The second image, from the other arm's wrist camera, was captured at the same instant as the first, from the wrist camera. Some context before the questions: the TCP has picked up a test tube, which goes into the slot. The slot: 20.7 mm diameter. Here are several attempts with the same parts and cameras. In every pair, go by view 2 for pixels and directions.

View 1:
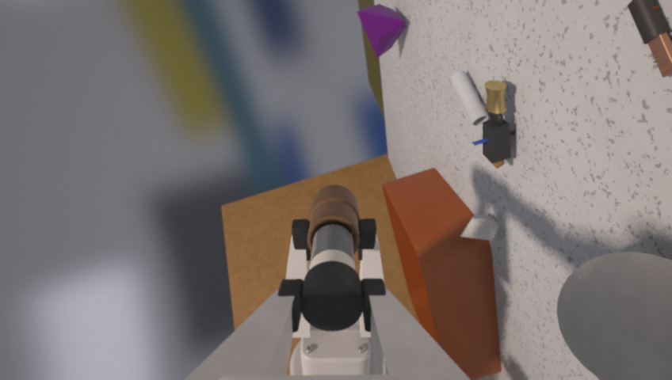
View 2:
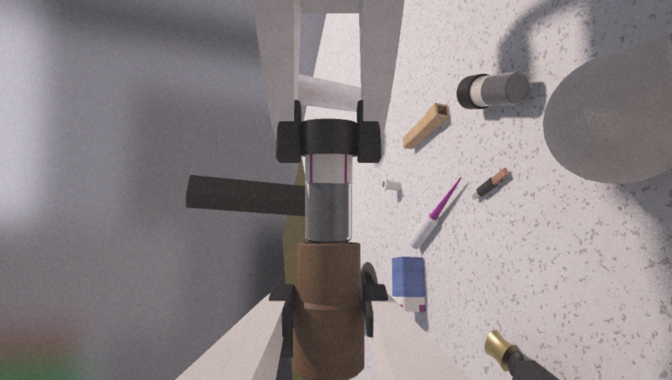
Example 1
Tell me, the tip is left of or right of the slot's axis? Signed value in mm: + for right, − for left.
-0.2

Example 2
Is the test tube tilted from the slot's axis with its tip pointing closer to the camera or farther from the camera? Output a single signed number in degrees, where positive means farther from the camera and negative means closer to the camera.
6

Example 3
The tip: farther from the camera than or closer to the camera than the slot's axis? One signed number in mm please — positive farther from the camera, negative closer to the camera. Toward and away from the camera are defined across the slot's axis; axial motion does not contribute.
0.1
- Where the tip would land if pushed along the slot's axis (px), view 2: [328, 242]
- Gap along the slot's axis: 1.0 mm

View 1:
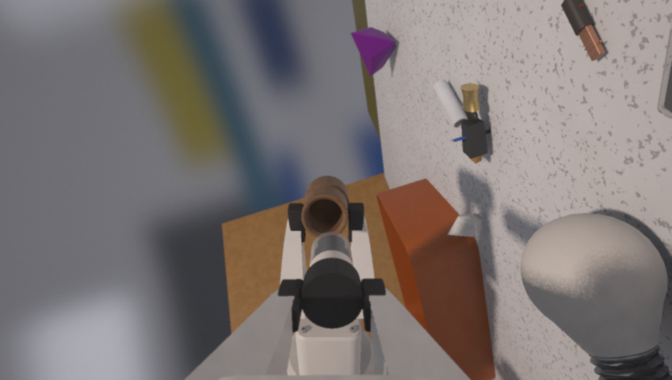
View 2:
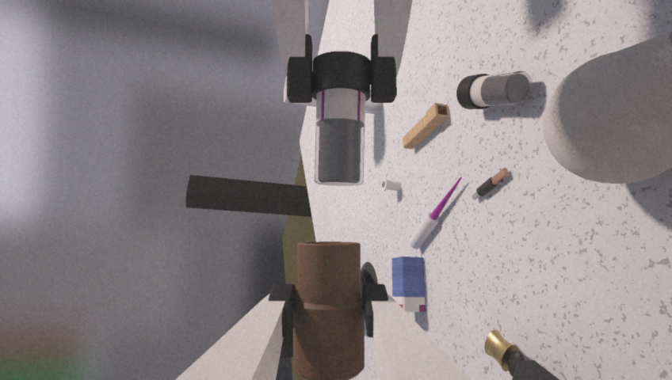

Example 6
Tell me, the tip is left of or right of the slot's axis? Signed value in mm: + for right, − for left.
4.0

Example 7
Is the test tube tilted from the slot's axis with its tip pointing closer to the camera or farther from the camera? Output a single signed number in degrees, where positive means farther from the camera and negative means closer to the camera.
2

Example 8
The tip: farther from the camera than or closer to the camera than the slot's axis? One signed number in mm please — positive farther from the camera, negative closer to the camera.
-10.1
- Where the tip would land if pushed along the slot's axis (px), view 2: [338, 244]
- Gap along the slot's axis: 24.1 mm

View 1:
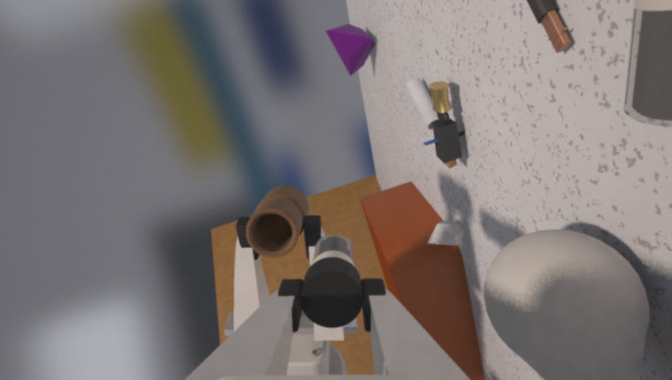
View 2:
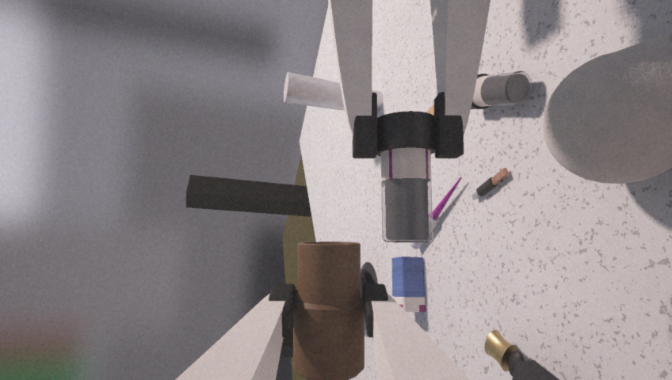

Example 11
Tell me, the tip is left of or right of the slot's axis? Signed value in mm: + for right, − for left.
32.2

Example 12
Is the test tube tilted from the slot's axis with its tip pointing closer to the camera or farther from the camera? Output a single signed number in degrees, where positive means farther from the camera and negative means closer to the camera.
0

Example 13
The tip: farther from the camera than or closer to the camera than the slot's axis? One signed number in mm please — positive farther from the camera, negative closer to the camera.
-7.3
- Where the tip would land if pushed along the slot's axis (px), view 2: [407, 243]
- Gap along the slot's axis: 0.9 mm
